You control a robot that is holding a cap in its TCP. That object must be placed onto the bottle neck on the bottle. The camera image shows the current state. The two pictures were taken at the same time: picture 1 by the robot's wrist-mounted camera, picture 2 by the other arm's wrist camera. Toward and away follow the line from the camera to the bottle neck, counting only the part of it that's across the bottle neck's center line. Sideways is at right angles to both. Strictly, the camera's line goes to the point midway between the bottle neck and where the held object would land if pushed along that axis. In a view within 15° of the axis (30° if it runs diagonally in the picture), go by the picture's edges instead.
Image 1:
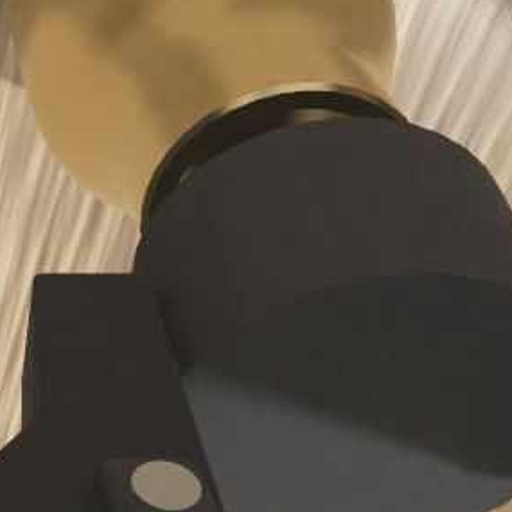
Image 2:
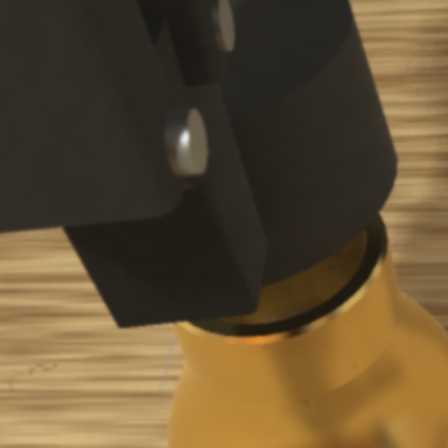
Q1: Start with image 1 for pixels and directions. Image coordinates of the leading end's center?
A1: (313, 263)
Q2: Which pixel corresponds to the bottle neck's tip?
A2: (284, 210)
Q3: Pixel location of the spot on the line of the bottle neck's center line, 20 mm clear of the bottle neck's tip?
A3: (349, 339)
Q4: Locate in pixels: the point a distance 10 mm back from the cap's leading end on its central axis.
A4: (340, 339)
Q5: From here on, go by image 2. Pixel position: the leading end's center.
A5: (258, 194)
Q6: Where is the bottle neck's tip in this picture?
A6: (273, 252)
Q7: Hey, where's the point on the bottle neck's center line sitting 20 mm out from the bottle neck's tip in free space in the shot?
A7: (233, 122)
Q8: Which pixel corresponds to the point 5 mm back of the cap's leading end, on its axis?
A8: (244, 160)
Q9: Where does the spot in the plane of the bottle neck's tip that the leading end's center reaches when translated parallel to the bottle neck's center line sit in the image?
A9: (276, 251)
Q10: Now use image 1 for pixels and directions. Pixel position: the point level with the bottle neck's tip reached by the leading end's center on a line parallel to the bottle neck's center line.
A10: (285, 207)
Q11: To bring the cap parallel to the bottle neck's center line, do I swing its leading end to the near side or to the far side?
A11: far side
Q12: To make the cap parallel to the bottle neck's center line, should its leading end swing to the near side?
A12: no
